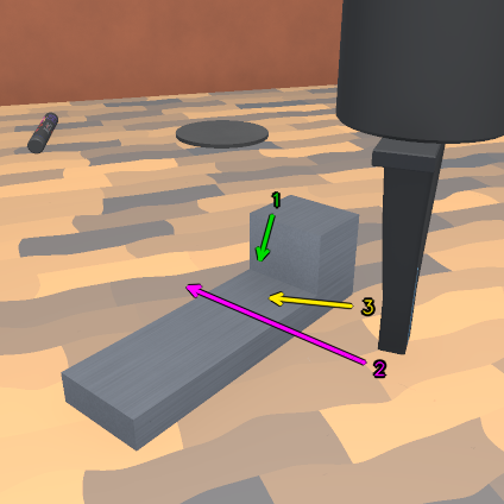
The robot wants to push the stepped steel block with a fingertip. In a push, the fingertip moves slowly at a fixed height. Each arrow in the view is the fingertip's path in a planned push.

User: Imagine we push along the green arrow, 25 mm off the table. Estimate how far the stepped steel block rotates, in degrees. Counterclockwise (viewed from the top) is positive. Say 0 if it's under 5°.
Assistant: -10
